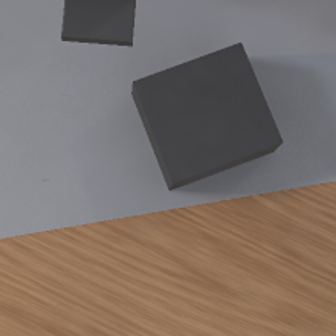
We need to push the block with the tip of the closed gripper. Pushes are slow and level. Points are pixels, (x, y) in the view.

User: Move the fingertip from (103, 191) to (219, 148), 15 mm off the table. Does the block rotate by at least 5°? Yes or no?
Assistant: Yes
